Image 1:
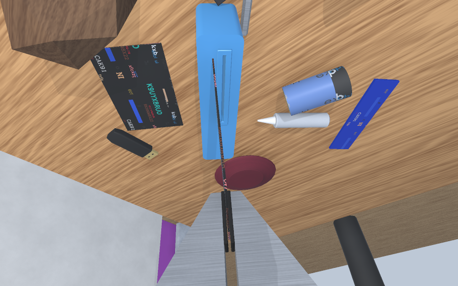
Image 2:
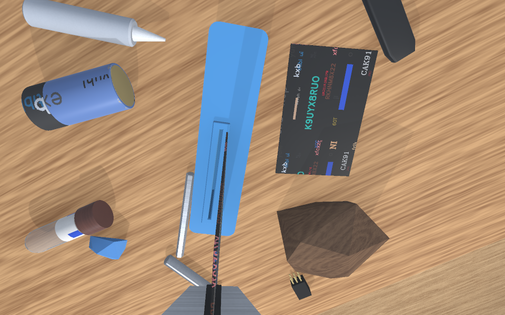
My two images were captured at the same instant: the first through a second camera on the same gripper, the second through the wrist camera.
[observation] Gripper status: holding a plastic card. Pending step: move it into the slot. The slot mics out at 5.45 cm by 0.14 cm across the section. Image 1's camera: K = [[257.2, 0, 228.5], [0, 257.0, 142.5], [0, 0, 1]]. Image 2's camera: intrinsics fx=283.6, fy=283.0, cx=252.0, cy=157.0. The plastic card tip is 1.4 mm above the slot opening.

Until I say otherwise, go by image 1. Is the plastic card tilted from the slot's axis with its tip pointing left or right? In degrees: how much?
0 deg
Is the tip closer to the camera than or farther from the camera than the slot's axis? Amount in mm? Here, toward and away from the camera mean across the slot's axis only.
0.4 mm closer
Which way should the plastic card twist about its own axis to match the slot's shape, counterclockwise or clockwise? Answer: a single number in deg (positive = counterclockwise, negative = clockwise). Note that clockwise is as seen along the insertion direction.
-4
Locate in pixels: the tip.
(215, 94)
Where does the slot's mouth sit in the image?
(223, 92)
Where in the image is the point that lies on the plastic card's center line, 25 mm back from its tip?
(218, 121)
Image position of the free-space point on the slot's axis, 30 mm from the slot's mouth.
(227, 125)
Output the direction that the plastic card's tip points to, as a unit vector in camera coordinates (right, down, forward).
[-0.10, -0.77, 0.63]
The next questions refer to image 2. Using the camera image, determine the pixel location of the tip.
(224, 179)
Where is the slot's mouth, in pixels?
(214, 177)
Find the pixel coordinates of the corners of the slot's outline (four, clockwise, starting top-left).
(219, 131), (221, 131), (210, 217), (208, 217)
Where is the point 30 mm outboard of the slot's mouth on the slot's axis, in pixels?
(210, 208)
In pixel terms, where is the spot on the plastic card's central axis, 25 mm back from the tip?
(221, 204)
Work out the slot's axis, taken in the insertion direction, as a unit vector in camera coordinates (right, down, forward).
[-0.06, -0.39, 0.92]
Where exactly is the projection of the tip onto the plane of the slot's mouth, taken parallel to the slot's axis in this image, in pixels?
(224, 178)
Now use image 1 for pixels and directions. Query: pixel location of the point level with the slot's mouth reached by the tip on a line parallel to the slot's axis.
(215, 93)
